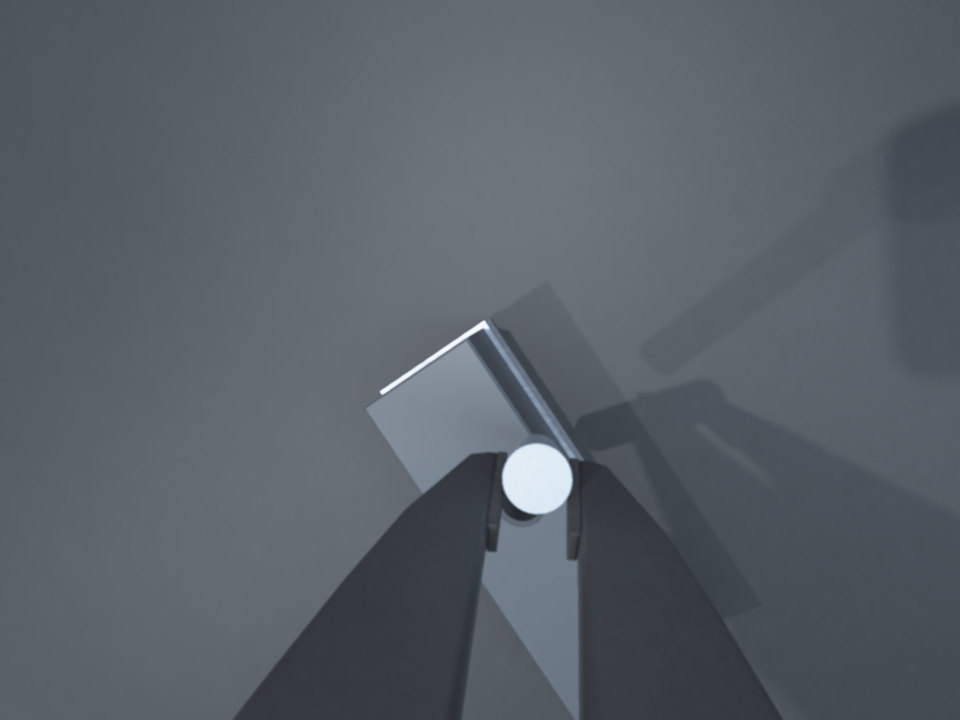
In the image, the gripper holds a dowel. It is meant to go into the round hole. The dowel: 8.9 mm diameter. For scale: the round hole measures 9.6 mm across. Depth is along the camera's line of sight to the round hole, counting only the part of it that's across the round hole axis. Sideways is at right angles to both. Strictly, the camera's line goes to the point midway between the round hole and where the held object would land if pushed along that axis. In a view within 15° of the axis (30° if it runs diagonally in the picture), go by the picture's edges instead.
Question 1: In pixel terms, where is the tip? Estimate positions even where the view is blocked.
(536, 456)

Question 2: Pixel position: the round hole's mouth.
(519, 502)

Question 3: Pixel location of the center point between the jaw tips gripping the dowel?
(537, 466)

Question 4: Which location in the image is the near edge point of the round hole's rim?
(528, 484)

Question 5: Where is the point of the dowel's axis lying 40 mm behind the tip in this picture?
(537, 474)

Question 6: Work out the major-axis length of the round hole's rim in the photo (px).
44 px

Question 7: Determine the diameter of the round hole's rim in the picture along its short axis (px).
39 px

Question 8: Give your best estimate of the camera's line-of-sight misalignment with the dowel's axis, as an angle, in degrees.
4 degrees

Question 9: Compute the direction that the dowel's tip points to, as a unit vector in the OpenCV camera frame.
[0.09, 0.09, 0.99]

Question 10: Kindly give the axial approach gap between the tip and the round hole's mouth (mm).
8.5 mm

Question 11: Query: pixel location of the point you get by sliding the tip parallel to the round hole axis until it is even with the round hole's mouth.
(543, 442)

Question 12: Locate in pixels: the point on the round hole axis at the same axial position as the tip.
(511, 519)

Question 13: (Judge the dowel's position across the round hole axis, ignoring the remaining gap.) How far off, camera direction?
15.1 mm too close to the camera.

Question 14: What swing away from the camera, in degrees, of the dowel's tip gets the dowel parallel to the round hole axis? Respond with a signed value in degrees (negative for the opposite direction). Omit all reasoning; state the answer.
-19

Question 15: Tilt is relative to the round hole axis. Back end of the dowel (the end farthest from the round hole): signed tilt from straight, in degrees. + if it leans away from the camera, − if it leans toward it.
-19°

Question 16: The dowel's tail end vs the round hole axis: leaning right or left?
right

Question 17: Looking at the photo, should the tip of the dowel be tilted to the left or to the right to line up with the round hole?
To the right.
